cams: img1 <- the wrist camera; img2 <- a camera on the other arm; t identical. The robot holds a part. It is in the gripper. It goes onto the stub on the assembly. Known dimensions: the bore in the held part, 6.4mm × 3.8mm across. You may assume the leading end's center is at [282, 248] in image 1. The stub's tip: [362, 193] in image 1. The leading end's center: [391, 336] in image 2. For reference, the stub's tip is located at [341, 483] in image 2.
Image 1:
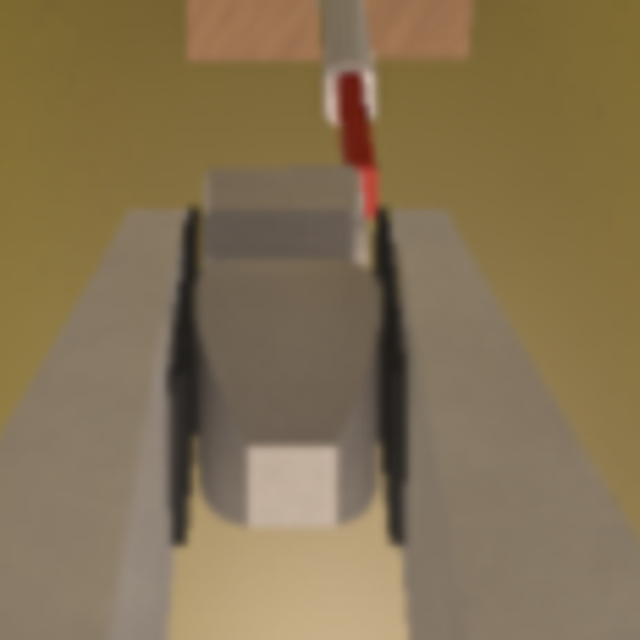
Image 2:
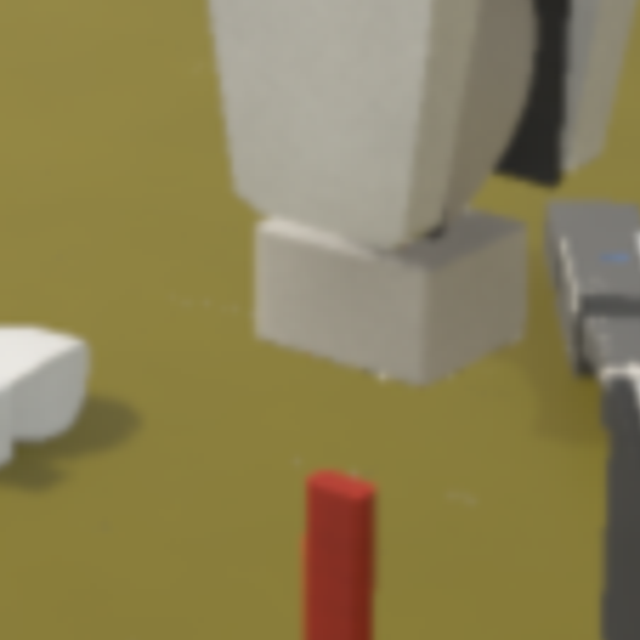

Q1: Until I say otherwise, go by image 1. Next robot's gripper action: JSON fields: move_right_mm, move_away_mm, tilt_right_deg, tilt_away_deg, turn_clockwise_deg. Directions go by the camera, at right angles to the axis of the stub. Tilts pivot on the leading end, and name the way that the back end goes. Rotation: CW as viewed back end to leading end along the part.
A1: {"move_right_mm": 8.4, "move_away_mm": -0.8, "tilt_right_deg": -1, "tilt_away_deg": 0, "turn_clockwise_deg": 0}
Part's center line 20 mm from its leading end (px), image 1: [286, 349]
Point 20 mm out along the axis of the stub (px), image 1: [372, 281]
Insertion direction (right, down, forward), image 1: [-0.01, -0.31, 0.95]
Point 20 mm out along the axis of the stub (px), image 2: [347, 254]
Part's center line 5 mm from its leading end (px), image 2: [392, 280]
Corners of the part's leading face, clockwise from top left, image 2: [251, 338], [360, 287], [530, 335], [425, 390]
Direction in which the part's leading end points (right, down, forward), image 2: [0.00, 0.96, 0.28]
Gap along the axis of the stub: 10 mm
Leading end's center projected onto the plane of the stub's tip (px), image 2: [388, 447]
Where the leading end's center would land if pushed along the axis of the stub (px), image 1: [282, 205]
